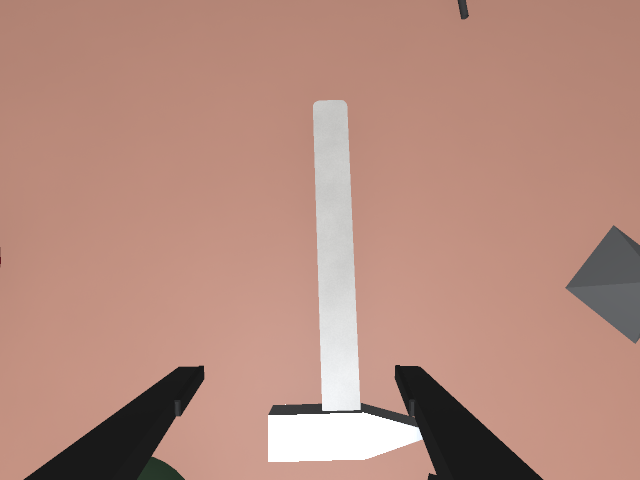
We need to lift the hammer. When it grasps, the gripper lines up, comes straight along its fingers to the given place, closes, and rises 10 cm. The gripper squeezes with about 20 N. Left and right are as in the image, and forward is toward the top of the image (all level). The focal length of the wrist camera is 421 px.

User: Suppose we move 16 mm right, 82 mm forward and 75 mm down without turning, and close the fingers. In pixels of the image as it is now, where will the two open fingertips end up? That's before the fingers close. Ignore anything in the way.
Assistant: [270, 212] and [396, 211]

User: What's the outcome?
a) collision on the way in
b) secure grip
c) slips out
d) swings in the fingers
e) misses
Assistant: d

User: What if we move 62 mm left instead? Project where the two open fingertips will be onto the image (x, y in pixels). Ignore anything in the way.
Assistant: [50, 371] and [239, 371]

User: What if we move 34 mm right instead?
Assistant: [288, 372] and [479, 371]

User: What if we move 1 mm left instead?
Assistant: [201, 372] and [391, 371]

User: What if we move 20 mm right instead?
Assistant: [253, 372] and [443, 371]
